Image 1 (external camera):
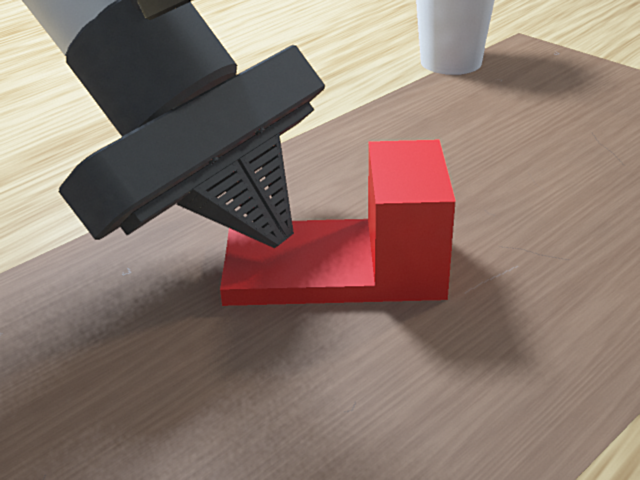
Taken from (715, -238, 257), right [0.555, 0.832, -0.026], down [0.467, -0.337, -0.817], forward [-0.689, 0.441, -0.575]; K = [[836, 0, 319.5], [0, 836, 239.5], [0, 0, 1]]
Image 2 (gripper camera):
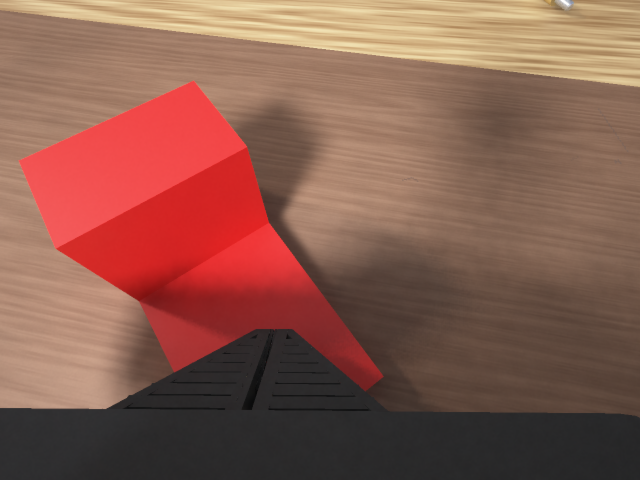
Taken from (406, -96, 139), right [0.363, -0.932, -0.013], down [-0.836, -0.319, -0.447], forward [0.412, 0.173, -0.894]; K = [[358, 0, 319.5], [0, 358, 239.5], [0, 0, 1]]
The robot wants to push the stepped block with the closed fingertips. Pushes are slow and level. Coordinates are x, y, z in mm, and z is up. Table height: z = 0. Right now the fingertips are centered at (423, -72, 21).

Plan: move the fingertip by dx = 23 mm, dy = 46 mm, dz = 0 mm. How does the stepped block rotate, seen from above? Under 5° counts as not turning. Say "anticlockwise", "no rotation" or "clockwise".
no rotation

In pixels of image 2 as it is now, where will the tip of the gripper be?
(188, 231)

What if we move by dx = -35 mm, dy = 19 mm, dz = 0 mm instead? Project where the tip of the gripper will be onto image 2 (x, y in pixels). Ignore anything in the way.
(166, 424)

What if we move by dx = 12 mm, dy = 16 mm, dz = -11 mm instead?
(252, 296)

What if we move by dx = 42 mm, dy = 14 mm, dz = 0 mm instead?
(287, 216)
